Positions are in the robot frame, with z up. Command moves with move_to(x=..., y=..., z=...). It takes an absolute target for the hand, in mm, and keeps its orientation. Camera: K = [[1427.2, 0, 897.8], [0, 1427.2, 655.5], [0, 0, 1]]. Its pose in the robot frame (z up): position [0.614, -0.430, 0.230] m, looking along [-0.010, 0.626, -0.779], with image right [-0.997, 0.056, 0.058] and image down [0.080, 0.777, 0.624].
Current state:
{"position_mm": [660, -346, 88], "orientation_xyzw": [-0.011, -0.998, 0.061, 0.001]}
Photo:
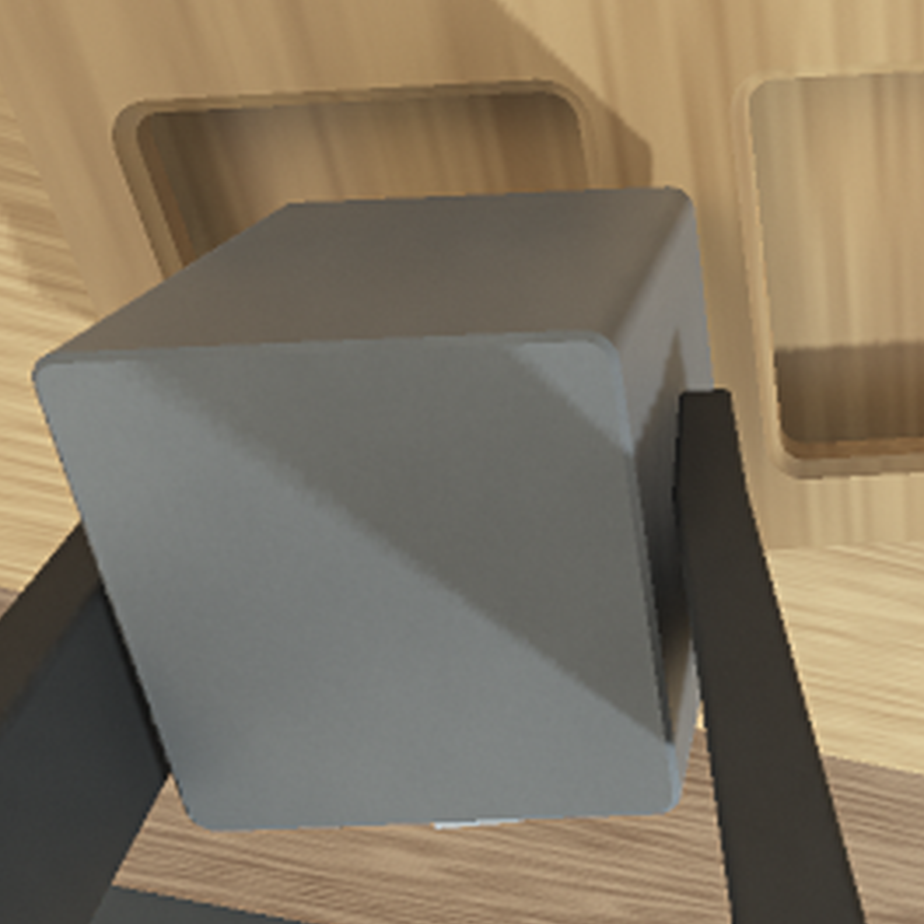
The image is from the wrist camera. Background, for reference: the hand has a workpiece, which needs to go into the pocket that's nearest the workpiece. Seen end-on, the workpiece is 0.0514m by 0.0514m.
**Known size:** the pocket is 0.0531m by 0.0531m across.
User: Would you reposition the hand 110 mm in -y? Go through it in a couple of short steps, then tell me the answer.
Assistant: Now at [660, -346, 88]
Move by [0, -110, 0]
x: 660 + 0 = 660
y: -346 - 110 = -456
z: 88 + 0 = 88
Answer: move_to(x=660, y=-456, z=88)
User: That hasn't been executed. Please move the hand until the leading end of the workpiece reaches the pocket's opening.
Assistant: move_to(x=674, y=-355, z=81)
